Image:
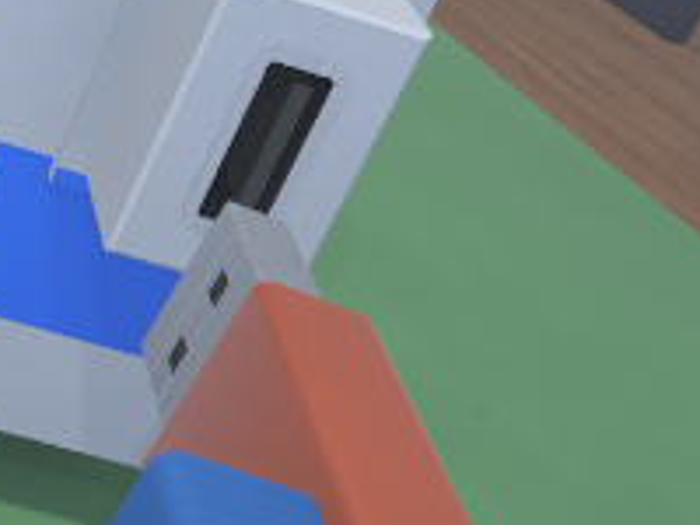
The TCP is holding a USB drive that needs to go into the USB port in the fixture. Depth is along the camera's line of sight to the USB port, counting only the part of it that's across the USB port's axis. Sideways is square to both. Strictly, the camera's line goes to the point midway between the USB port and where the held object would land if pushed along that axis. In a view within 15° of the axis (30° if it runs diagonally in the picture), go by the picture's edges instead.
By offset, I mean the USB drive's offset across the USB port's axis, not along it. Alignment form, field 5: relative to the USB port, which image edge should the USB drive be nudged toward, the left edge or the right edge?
Right edge
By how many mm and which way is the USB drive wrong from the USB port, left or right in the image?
6.4 mm left
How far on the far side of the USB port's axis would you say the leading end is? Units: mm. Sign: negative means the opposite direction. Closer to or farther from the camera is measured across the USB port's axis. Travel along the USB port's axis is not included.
3.0
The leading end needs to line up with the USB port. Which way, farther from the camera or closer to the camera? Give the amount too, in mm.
3.0 mm closer
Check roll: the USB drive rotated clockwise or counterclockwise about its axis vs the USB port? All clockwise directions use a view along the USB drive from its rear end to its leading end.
clockwise
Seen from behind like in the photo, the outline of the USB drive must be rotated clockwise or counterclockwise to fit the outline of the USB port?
counterclockwise
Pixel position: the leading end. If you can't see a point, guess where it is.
x=212, y=284
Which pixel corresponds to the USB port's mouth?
x=264, y=148
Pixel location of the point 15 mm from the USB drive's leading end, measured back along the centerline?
x=262, y=422
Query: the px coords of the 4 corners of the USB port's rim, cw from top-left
x=270, y=59, x=336, y=79, x=258, y=233, x=195, y=215
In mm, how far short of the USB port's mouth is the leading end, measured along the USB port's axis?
8.8 mm
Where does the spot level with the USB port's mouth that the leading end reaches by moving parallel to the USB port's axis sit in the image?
x=189, y=219
